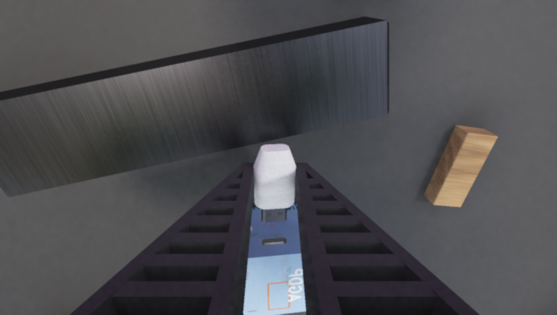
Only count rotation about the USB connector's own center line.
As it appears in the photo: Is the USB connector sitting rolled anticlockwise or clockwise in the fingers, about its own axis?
Anticlockwise
